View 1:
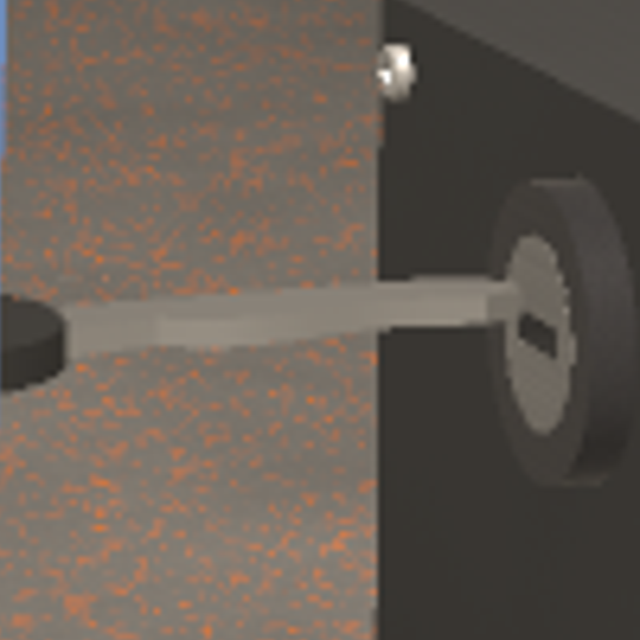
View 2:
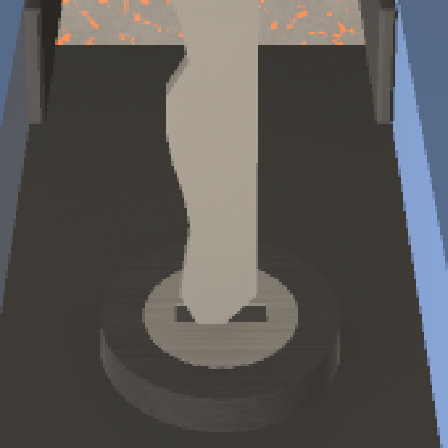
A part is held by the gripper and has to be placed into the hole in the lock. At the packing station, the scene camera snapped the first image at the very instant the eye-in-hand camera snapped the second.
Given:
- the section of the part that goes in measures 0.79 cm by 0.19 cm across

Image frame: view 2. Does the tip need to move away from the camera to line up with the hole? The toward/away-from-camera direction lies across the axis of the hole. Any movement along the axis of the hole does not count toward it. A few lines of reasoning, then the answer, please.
View 2: tip at (210, 316), hole at (220, 313)
View 1: tip at (515, 299), hole at (537, 333)
Let g be the gap along the axis, d the offset away from view 2's camera, and s the offset to the right in view 2
s ≈ -0.9 mm
In view 2 it looks -0.2 mm out along the axis: 0.77 g + 0.63 d = -0.2
In view 1 it looks -2.5 mm across the axis (down is positive): 0.97 d - 0.24 s = -2.5
Solving: g = 2.0 mm, d = -2.8 mm
=> Yes
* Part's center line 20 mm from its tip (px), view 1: (240, 319)
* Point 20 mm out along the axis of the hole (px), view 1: (264, 354)
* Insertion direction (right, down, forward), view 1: [0.92, -0.03, 0.39]
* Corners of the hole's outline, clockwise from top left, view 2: (175, 305), (266, 305), (267, 322), (174, 322)
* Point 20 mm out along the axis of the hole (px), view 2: (221, 123)
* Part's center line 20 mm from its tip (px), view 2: (210, 121)
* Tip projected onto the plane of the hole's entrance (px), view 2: (210, 335)
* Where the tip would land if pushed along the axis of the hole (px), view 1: (542, 297)
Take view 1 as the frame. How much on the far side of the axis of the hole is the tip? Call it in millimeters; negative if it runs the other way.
-1.5
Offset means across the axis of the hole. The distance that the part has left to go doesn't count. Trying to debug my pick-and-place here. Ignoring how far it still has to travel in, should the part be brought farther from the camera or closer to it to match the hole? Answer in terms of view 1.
Farther
